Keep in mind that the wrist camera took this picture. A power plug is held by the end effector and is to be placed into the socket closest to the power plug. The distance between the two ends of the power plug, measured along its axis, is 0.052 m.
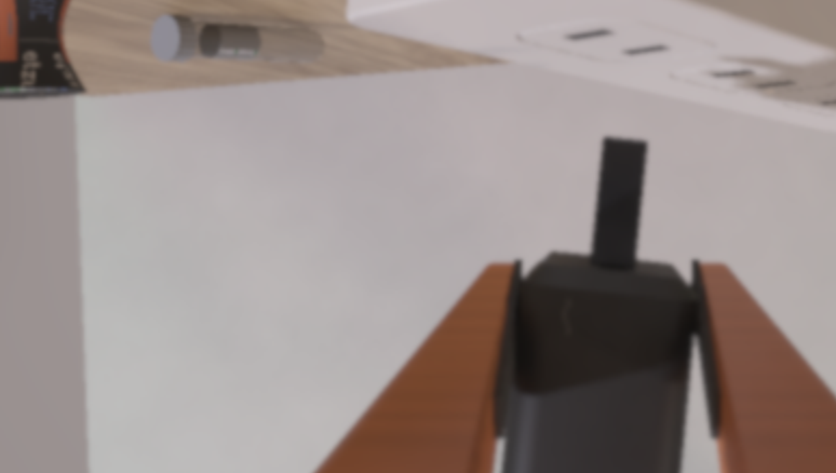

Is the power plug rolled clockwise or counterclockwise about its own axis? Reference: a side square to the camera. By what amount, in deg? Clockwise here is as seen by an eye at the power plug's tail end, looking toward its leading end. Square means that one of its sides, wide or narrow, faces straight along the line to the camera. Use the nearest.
clockwise, 1°
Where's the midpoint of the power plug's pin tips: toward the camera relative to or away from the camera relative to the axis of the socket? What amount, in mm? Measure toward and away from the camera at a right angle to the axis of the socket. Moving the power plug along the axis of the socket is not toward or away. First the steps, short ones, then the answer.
Leading end at [625, 139], socket at [618, 42]
Gap along the axis ≈ 13.2 mm
Pushed straight in, it lands at [626, 48]
Its miss has a component of 5.8 px away from the camera
Scale that way ≈ 1.45 px/mm
Offset = 5.8 / 1.45 = 4.0 mm
Answer: away, 4.0 mm
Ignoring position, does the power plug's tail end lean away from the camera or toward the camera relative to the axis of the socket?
away
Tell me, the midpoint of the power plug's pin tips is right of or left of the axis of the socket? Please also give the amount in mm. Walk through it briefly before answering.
Leading end at [625, 139], socket at [618, 42]
Gap along the axis ≈ 13.2 mm
Pushed straight in, it lands at [626, 48]
Its miss has a component of 7.9 px right
Scale that way ≈ 7.01 px/mm
Offset = 7.9 / 7.01 = 1.1 mm
Answer: right, 1.1 mm
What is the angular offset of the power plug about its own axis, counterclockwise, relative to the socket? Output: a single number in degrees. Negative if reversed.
-40
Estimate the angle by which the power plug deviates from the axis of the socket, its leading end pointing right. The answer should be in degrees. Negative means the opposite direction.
5
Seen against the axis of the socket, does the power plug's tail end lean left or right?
left
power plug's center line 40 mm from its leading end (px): [595, 426]
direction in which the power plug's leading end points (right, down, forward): [0.11, -0.99, 0.09]
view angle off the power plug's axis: 88°
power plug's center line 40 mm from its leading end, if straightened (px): [622, 433]
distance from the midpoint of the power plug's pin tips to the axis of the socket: 4.1 mm
